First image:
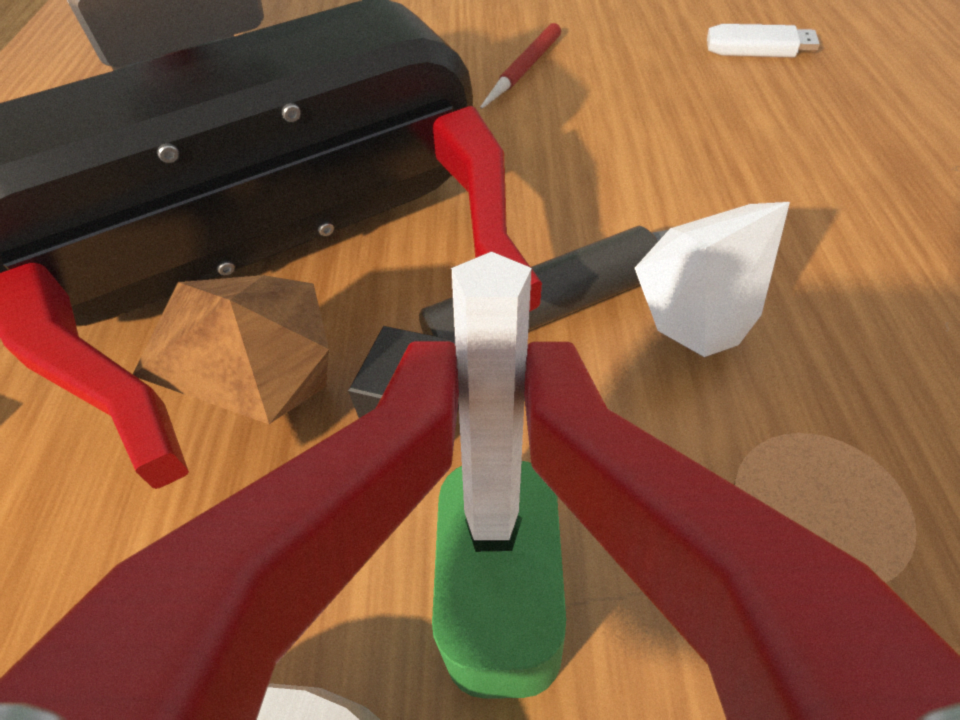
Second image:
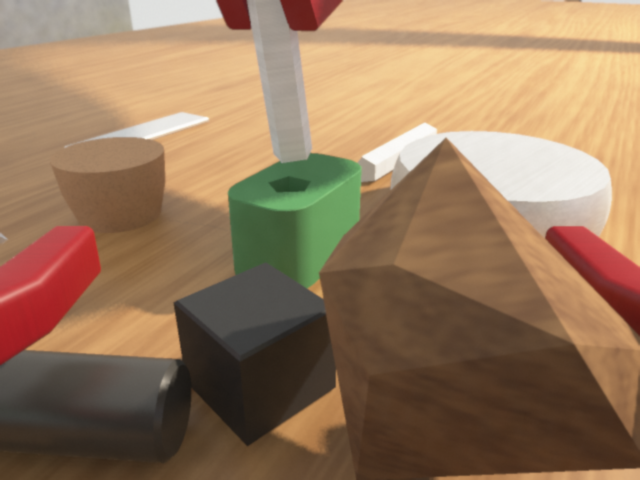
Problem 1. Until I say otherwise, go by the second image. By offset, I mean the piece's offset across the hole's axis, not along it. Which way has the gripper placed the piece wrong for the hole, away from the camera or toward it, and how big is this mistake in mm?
Away from the camera, 1.6 mm.
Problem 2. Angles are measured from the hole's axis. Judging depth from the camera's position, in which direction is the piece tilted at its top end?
Toward the camera's position
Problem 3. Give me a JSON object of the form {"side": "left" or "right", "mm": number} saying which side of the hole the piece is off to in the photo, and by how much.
{"side": "right", "mm": 1.1}
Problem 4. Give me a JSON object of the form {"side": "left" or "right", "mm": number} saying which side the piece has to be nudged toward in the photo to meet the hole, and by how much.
{"side": "left", "mm": 1.1}
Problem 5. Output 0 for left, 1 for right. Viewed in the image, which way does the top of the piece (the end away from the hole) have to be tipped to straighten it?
1
